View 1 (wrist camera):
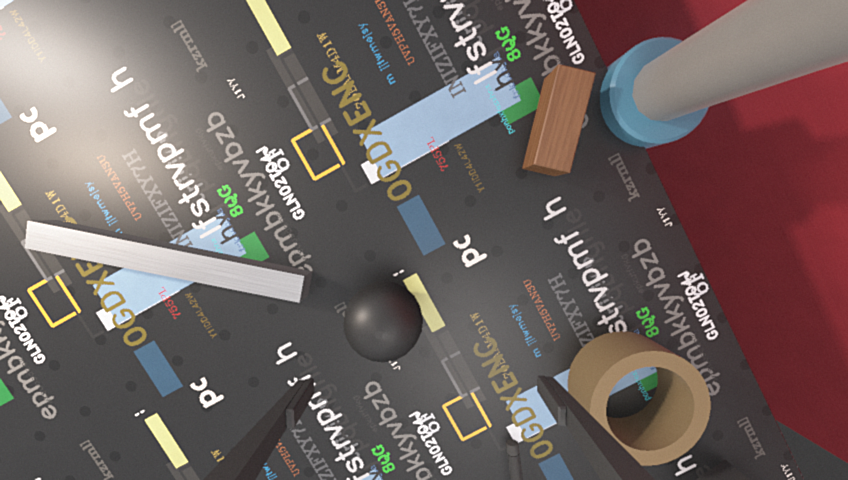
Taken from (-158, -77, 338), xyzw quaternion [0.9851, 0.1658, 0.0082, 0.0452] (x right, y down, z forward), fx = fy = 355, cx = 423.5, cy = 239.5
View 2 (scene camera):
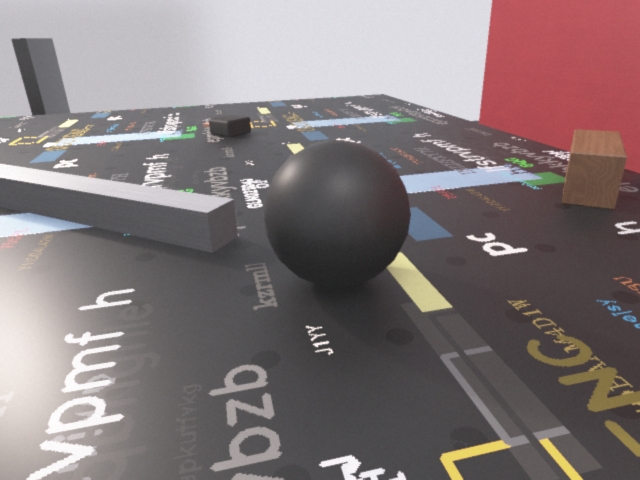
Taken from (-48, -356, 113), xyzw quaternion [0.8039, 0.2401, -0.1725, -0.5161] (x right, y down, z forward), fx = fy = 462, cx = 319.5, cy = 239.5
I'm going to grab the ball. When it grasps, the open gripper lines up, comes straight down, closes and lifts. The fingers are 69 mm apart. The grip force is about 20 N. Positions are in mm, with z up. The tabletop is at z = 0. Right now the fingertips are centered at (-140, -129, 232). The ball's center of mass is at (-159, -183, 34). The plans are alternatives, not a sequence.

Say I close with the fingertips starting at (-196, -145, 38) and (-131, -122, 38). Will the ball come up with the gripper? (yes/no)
no

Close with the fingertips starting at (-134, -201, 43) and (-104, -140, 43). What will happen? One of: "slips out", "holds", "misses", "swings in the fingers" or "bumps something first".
bumps something first
